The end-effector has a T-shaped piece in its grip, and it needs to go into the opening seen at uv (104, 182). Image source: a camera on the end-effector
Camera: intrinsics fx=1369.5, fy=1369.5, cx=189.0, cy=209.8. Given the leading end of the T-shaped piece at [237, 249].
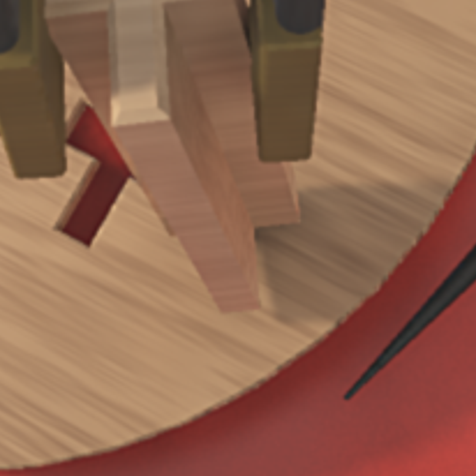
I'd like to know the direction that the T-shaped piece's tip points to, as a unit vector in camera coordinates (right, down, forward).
[0.17, 0.32, 0.93]
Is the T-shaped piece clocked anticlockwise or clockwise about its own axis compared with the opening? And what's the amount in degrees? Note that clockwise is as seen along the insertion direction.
34° anticlockwise
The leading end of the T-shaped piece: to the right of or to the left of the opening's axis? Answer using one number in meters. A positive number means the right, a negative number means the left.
0.025
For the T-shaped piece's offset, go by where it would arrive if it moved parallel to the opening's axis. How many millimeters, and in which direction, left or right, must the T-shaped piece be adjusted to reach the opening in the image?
25 mm, left
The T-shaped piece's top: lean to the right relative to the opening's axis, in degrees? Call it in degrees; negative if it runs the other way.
-1
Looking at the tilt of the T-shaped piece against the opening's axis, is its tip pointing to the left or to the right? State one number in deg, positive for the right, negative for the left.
1
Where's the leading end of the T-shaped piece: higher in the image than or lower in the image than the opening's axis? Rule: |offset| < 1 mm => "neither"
Lower
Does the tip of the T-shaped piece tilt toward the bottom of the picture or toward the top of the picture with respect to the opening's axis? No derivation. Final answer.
Down
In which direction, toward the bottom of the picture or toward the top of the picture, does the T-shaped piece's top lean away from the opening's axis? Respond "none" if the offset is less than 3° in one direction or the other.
Up
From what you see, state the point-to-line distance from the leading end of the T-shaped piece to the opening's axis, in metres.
0.029
